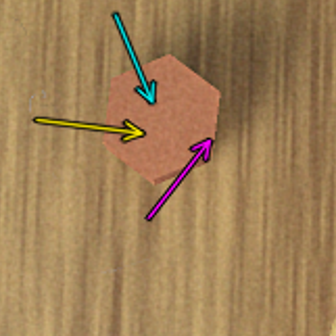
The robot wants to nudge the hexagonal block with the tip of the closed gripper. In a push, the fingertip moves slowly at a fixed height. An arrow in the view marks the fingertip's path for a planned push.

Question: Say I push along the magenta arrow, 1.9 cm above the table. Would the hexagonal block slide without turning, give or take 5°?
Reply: No.
